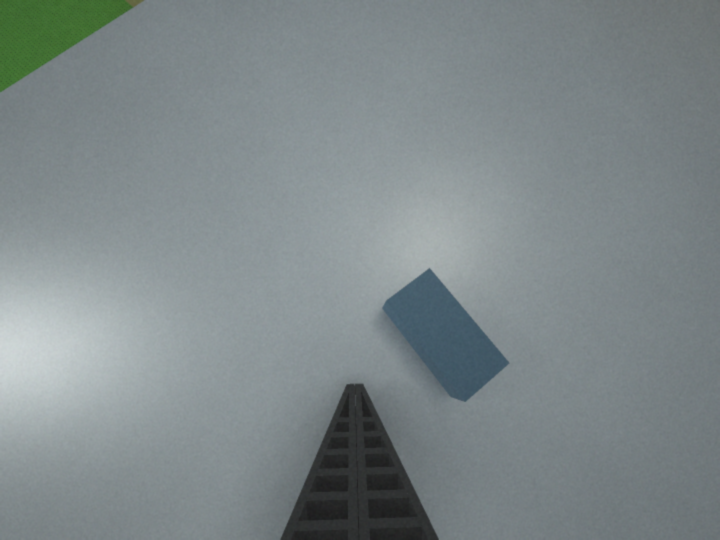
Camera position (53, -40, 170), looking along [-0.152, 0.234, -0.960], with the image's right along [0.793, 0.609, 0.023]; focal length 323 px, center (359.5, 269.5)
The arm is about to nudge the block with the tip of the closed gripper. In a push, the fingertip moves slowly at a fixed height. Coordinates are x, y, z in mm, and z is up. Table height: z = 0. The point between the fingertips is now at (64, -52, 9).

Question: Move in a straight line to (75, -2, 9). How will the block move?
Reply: It slides, and turns clockwise by about 30° (seen from above).
